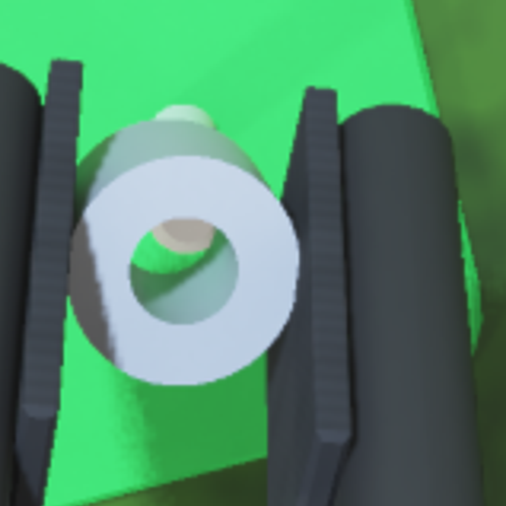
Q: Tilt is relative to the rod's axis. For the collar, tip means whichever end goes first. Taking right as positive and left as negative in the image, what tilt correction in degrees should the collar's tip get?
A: 4°
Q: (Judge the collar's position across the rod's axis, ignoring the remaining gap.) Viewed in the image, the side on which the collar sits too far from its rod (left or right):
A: Left
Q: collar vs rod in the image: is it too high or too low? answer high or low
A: high
